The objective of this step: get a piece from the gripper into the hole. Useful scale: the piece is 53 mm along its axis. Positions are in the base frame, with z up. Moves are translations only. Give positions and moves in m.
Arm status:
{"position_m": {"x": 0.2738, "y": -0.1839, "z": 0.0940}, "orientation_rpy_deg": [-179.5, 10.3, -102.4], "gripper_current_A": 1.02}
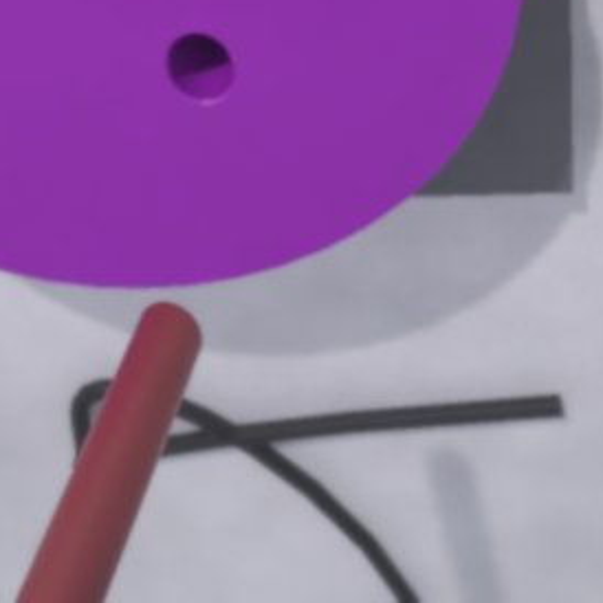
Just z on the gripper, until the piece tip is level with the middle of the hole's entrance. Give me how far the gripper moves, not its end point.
{"x": 0.0000, "y": 0.0000, "z": -0.0336}
